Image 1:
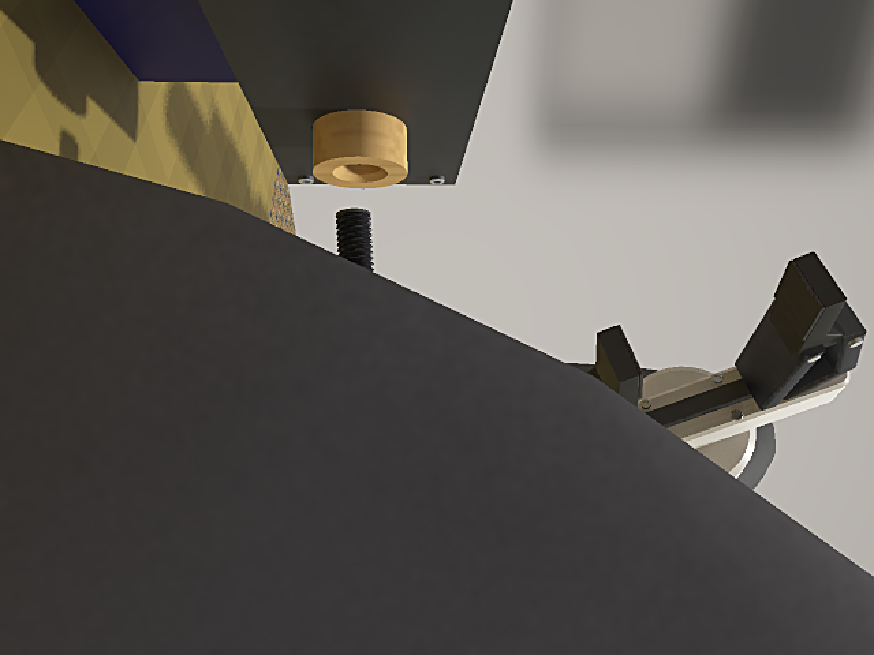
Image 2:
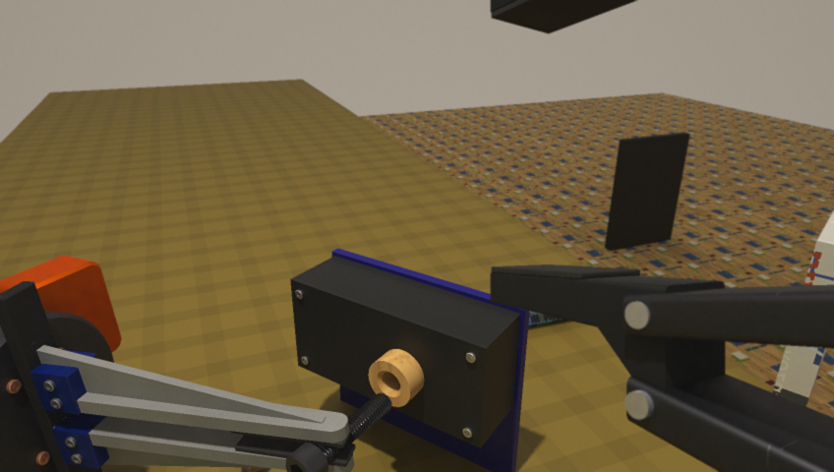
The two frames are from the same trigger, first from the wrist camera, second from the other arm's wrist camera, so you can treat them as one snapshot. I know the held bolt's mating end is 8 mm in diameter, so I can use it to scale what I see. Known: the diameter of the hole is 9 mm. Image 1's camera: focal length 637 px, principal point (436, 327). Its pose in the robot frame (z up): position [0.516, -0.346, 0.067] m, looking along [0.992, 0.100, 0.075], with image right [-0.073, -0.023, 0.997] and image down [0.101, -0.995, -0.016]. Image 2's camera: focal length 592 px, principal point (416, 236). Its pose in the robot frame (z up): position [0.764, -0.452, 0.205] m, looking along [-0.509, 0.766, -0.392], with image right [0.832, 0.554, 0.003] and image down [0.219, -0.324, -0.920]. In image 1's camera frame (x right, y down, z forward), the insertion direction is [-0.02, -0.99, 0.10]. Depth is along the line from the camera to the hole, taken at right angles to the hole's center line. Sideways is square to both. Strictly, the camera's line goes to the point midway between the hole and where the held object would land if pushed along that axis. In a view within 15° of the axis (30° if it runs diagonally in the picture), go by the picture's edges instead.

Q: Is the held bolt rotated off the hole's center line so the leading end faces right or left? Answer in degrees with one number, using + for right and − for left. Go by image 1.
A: -2

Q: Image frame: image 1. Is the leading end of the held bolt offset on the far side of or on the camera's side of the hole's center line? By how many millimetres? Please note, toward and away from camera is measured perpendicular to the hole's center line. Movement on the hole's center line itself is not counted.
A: 3.5 mm to the far side

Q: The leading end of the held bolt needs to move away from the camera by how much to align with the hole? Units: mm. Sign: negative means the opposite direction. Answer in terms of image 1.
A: -3.5
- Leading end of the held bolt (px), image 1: (353, 213)
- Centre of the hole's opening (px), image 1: (360, 173)
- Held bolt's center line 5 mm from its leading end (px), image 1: (354, 235)
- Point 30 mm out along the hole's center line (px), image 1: (362, 311)
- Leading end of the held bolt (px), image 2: (384, 401)
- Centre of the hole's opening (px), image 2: (388, 384)
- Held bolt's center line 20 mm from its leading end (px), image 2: (350, 430)
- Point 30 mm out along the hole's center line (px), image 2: (338, 427)
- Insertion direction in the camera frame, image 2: [0.55, -0.32, 0.77]
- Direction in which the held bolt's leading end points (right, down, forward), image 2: [0.56, -0.29, 0.78]
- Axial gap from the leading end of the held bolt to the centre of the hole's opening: 7.7 mm
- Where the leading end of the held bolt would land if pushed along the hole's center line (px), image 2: (396, 390)
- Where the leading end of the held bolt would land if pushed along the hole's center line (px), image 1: (352, 179)

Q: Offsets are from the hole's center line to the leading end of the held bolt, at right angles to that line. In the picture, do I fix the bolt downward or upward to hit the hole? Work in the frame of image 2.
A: Fix it upward in the picture.

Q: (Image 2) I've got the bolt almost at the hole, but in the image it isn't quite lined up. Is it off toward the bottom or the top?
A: bottom
